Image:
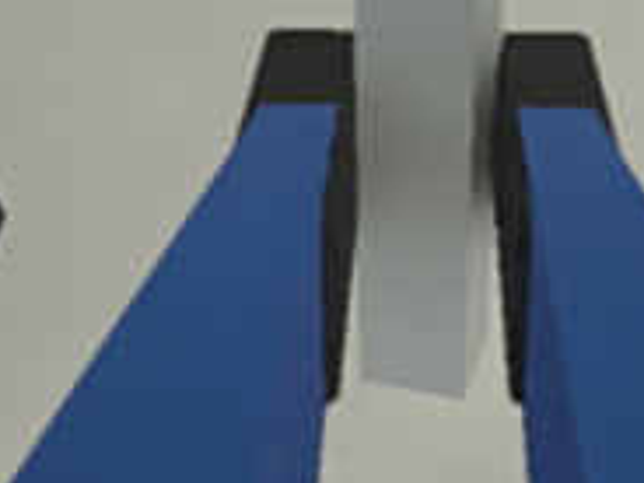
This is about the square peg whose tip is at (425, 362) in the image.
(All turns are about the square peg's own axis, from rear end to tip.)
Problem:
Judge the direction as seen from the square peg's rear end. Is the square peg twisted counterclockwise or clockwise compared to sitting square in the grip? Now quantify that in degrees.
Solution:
clockwise, 16 deg

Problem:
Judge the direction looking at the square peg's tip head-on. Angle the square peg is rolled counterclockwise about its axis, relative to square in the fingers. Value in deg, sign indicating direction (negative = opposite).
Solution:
16
